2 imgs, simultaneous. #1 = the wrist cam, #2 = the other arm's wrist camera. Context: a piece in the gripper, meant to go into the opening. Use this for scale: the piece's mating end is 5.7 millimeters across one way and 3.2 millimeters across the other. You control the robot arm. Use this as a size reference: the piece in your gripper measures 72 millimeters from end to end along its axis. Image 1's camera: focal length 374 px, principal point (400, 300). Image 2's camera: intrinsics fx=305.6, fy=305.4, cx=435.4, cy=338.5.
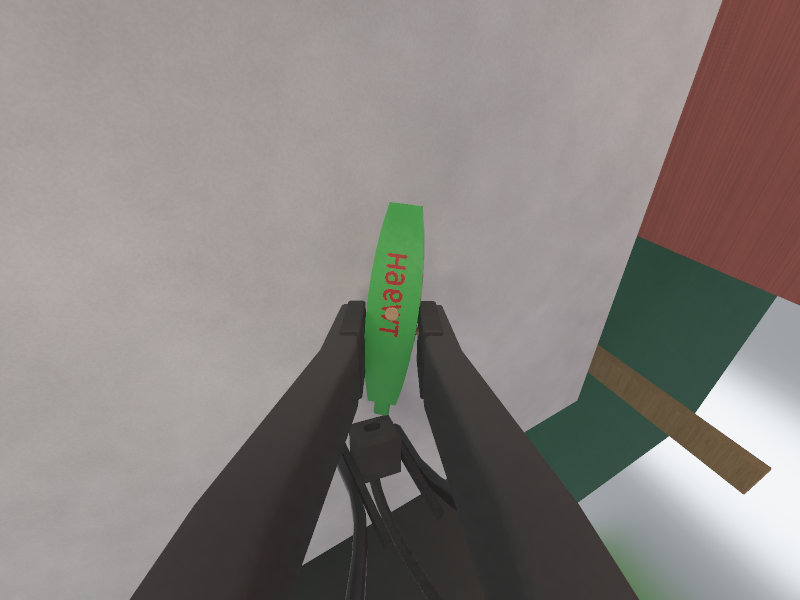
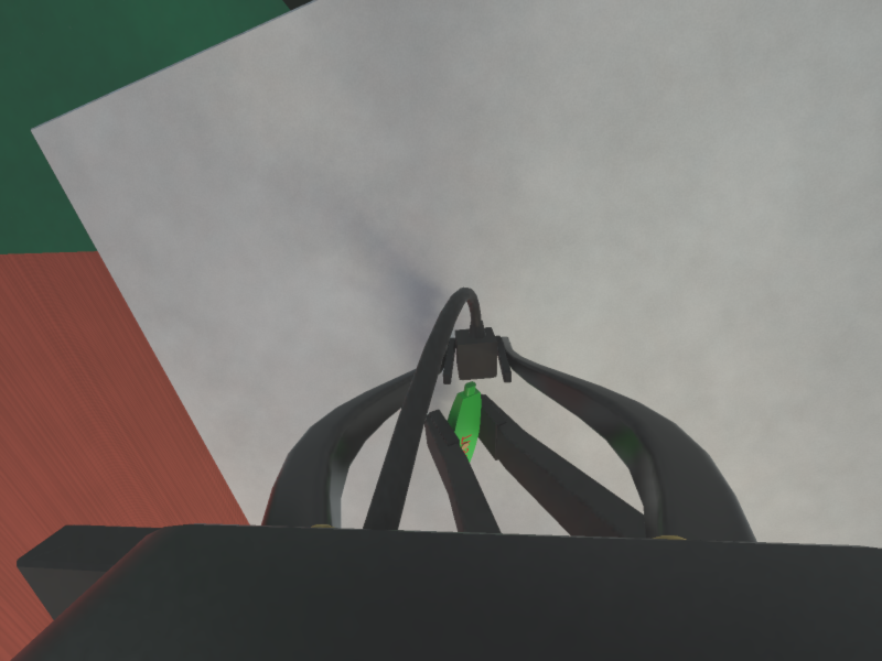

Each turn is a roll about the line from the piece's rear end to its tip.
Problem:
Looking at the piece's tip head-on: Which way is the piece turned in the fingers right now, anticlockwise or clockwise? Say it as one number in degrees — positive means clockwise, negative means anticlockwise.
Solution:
-7.9
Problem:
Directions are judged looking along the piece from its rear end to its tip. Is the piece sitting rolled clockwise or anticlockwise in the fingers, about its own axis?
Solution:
Clockwise
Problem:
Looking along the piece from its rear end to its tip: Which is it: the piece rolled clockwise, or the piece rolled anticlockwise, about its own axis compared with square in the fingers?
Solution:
Clockwise
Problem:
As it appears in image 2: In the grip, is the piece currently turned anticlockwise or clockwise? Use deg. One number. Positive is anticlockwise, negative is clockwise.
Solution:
+7.9
